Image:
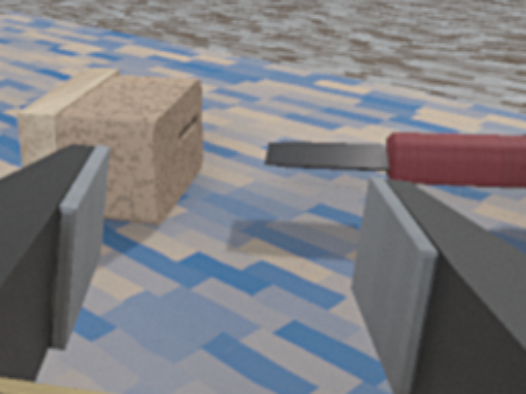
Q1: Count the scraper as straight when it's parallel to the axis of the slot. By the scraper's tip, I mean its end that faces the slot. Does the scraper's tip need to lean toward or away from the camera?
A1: It needs to lean away from the camera.
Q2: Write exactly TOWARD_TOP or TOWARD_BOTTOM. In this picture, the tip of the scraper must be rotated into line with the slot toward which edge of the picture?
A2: TOWARD_TOP
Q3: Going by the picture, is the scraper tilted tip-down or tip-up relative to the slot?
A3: tip-down
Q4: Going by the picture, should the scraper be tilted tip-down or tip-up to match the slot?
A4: tip-up
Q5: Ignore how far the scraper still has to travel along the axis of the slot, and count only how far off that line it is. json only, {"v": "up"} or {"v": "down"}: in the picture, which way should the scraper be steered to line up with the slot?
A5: {"v": "up"}
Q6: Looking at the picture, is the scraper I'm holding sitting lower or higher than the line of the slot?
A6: lower
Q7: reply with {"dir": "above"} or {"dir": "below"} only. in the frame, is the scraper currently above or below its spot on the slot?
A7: {"dir": "below"}
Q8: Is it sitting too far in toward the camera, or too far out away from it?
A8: Too far in toward the camera
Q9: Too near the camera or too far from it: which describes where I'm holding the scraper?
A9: Too near the camera.
